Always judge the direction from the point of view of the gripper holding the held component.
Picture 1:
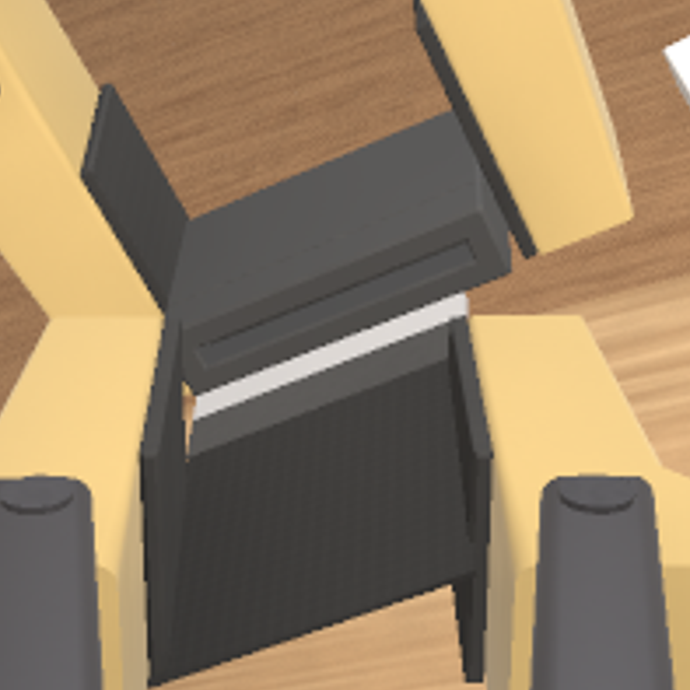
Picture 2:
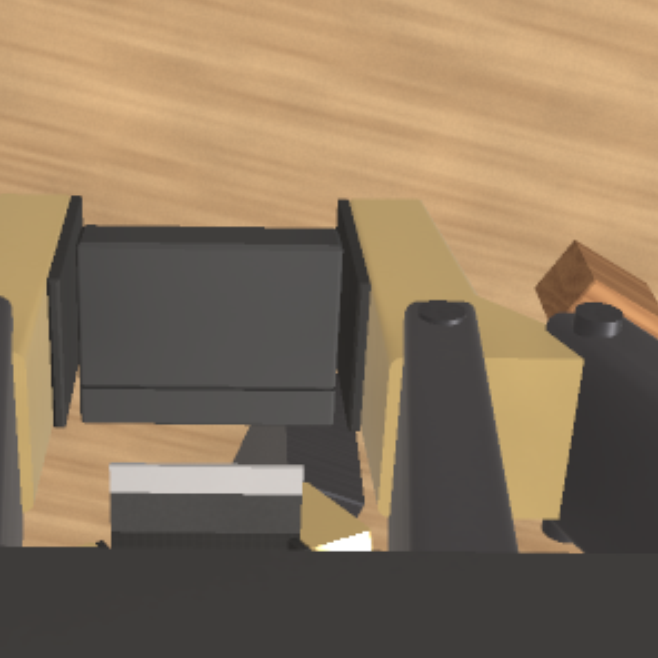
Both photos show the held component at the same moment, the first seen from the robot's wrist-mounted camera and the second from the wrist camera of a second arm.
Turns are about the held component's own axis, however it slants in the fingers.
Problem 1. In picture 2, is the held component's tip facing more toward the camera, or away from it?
Toward
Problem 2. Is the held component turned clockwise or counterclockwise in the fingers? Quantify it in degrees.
25° counterclockwise
